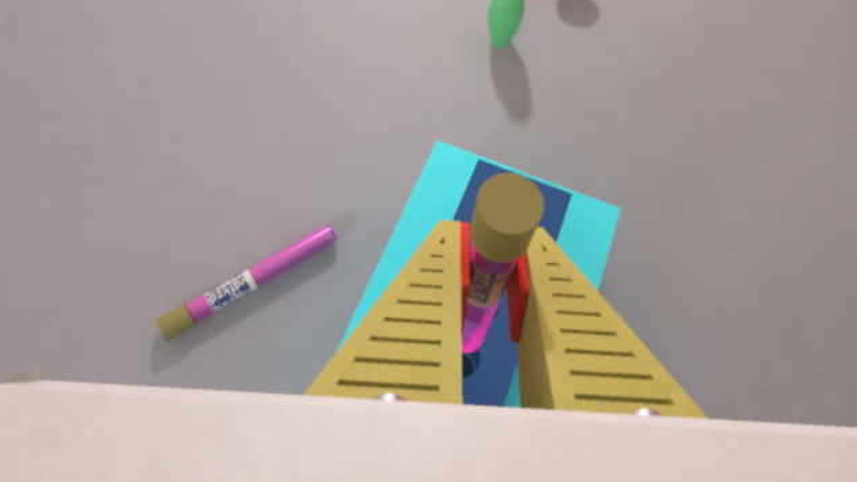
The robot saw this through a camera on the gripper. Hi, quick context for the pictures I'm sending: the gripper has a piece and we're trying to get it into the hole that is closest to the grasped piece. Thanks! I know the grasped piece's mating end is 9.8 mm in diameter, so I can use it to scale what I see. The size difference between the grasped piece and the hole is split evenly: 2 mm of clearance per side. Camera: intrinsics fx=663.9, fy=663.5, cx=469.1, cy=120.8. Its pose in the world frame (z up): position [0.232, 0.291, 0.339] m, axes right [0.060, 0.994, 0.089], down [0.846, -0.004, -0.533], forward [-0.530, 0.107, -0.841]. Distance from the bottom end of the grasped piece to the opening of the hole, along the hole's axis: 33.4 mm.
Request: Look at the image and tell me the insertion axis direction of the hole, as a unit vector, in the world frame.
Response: [0.00, 0.00, -1.00]
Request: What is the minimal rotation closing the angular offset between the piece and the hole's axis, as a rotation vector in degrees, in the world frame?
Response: [0, 0, 0]
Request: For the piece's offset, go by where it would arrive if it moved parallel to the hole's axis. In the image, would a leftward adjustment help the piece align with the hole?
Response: No
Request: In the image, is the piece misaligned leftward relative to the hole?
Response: Yes
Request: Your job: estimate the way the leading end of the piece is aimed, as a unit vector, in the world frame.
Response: [0.00, 0.00, -1.00]
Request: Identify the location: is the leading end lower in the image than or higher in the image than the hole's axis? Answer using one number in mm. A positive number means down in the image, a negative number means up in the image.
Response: +2
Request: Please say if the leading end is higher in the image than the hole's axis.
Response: no
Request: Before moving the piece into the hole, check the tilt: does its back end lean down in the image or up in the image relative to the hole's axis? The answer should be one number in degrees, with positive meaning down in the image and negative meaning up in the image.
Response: 0
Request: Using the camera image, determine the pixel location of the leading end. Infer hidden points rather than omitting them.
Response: (466, 336)
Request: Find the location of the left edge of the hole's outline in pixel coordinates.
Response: (439, 355)
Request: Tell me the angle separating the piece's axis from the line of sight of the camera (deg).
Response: 15°
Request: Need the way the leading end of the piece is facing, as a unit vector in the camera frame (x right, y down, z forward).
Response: [-0.09, 0.53, 0.84]
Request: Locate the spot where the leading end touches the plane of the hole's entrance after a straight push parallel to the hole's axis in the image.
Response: (457, 362)
